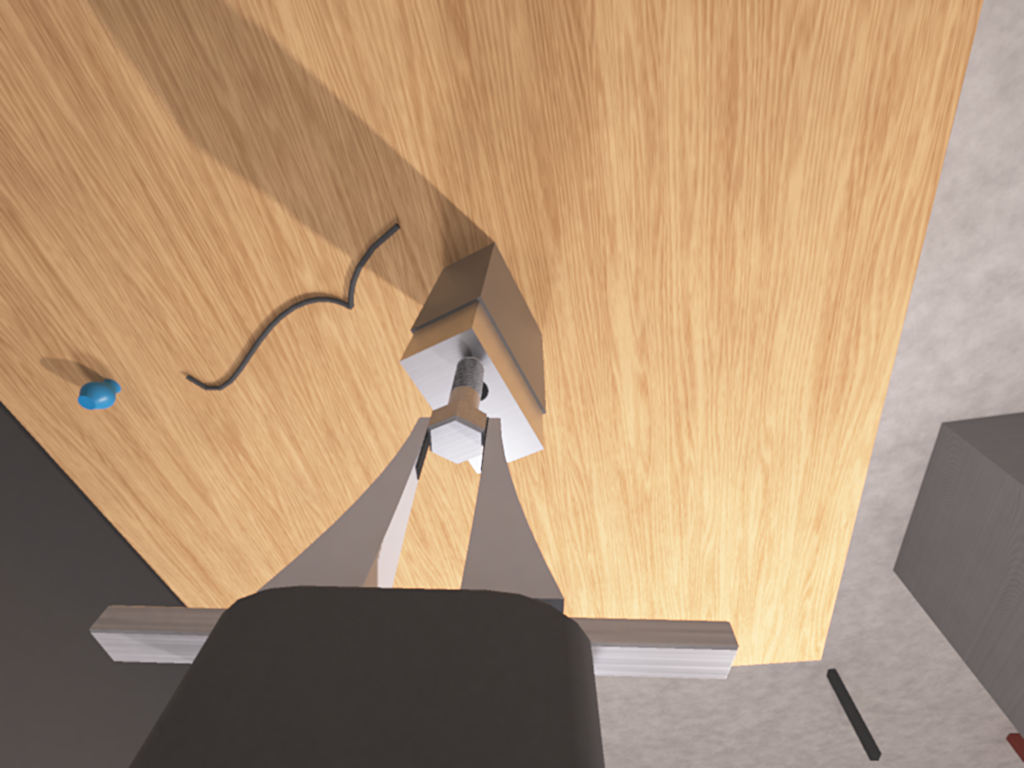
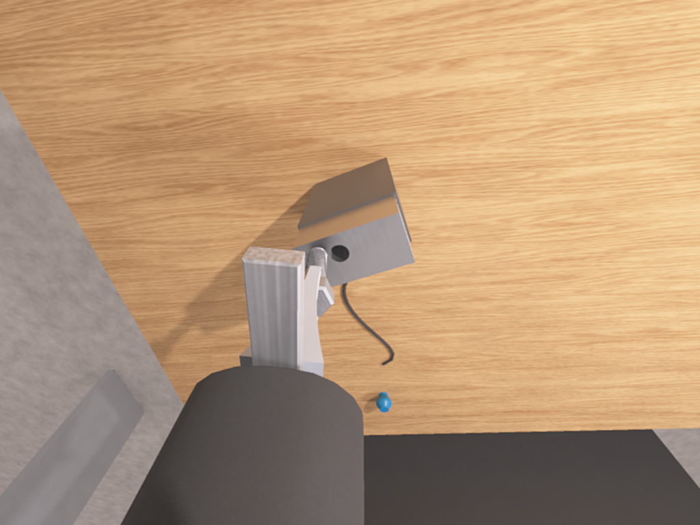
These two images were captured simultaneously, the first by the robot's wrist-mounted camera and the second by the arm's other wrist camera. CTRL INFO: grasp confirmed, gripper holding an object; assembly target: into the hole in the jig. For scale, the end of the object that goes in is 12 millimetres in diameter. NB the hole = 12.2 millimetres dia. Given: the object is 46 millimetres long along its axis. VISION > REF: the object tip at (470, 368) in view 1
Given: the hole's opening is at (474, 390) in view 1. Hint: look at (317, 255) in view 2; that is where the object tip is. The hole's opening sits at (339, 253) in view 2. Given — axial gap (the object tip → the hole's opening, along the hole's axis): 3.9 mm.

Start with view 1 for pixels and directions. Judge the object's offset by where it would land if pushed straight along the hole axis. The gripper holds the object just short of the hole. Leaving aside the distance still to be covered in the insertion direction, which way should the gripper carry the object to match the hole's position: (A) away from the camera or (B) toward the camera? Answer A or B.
A
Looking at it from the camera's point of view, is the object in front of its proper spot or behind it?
front
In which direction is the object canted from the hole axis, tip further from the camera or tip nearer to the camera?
Nearer
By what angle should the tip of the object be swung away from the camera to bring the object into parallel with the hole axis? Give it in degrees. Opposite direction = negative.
+3.4
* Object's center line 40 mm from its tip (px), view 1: (458, 431)
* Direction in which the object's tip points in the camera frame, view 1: [0.03, -0.57, 0.82]
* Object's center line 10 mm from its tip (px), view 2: (316, 264)
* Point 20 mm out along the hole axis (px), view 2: (337, 271)
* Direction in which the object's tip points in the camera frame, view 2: [-0.03, -0.52, 0.85]
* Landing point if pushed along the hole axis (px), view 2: (318, 252)
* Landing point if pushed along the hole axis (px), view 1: (471, 363)
